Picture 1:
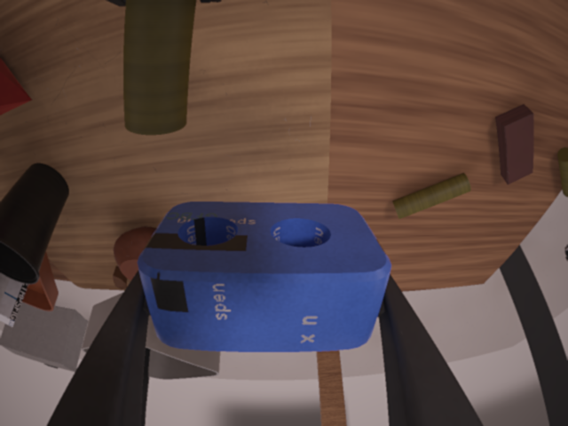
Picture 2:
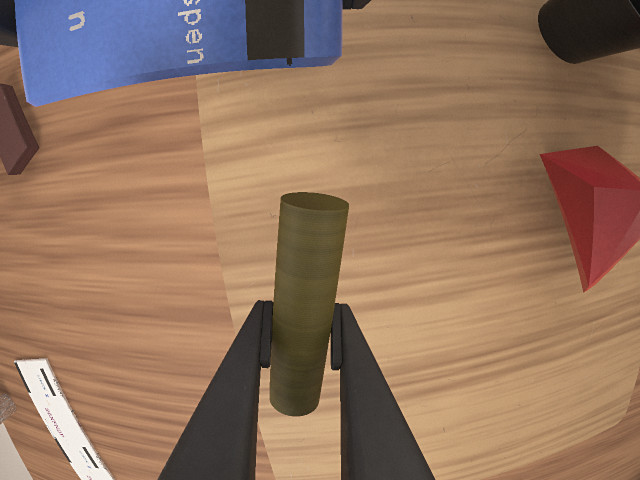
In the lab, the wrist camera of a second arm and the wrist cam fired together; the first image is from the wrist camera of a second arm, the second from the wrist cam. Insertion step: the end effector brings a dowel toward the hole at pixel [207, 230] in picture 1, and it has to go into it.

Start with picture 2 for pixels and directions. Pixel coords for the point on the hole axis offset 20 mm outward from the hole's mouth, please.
[264, 168]
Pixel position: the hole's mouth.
[258, 63]
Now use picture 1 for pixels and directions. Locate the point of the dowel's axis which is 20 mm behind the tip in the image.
[159, 25]
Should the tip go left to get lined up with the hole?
no
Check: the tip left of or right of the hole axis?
left
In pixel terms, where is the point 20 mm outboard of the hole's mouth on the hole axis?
[203, 146]
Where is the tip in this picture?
[155, 123]
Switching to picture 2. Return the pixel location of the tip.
[315, 200]
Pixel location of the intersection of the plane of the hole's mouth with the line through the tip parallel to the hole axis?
[313, 62]
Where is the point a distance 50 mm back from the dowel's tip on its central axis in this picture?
[294, 391]
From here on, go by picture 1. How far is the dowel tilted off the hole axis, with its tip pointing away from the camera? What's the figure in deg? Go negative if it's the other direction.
+12.9
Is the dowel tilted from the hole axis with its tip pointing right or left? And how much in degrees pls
left, 3.2°
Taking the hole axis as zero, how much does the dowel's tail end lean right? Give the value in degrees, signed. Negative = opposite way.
+3.2
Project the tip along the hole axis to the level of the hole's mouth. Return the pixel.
[166, 233]
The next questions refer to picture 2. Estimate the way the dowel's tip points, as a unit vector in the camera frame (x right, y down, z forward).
[0.11, -0.93, -0.35]
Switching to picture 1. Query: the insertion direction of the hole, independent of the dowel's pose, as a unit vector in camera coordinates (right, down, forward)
[-0.05, 0.91, 0.41]
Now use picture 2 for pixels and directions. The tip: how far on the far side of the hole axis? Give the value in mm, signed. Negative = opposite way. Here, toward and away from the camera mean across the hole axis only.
-3.5
